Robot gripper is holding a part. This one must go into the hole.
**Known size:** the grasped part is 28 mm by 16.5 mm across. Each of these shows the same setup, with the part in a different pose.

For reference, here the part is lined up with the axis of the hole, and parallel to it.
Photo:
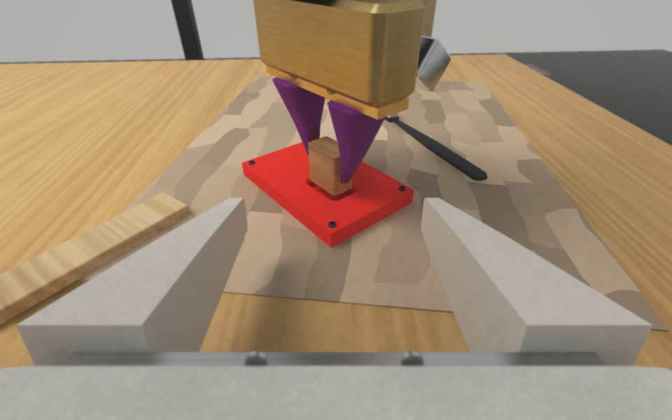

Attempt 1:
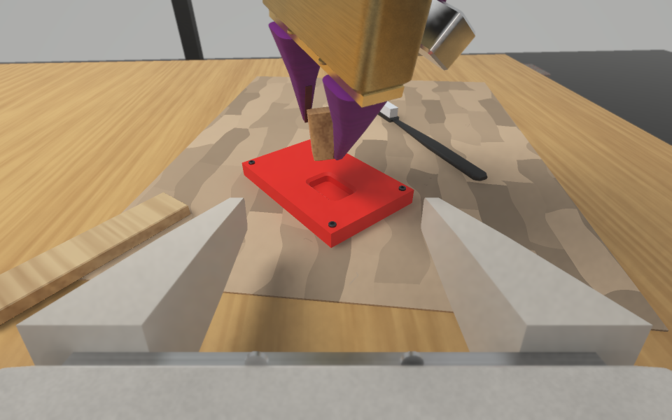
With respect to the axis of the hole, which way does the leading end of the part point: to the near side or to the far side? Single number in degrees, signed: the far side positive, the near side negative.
-14

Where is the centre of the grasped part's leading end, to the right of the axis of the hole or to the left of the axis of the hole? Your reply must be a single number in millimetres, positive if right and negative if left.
-3

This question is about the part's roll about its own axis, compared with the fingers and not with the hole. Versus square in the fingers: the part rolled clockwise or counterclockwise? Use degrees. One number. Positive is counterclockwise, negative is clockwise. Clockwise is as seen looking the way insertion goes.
-24

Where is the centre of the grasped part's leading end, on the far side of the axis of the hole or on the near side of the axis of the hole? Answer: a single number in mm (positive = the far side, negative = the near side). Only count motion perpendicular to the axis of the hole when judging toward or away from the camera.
-2

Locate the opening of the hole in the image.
[330, 185]

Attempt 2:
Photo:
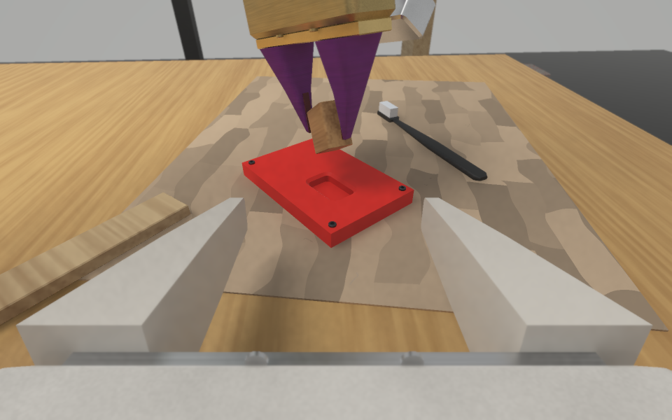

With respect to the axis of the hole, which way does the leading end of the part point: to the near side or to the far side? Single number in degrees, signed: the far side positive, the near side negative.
-30

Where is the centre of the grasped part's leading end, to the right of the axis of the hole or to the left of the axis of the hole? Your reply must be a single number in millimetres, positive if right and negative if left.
+2

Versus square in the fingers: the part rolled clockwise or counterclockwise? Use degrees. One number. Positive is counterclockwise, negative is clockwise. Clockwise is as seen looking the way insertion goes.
-15

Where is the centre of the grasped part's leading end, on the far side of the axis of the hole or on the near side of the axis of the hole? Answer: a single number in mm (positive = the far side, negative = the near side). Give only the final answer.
+1

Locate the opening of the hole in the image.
[330, 185]

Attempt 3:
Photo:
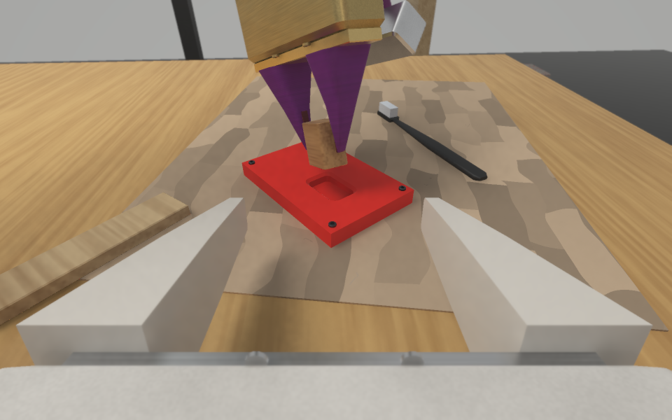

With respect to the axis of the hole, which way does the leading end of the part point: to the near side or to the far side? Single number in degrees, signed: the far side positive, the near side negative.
-18

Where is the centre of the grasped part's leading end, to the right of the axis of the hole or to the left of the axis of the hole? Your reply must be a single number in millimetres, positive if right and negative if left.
-2

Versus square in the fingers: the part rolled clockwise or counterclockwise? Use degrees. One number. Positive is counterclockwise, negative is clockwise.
-13

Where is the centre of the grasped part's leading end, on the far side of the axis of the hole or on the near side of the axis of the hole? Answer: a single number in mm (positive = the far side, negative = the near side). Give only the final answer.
-3

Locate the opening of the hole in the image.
[330, 185]

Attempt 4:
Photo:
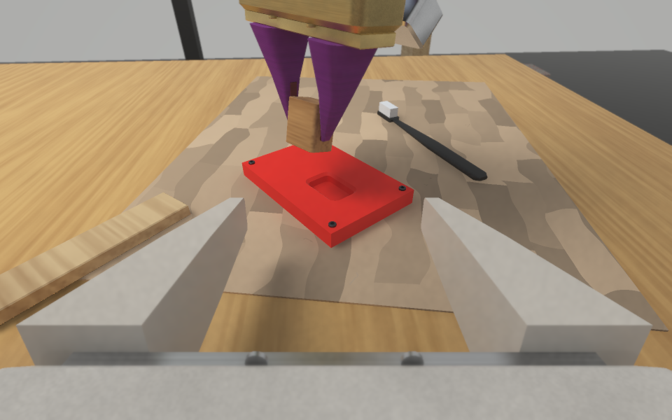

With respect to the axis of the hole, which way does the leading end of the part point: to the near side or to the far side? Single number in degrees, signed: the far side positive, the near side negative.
-13

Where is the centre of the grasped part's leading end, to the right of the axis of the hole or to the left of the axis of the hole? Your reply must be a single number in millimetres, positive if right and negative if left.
-14

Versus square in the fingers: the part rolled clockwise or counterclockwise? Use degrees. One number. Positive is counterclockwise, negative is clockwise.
-1

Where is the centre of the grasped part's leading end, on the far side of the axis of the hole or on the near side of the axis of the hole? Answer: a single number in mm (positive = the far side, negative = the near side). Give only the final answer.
-4

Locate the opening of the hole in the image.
[330, 185]
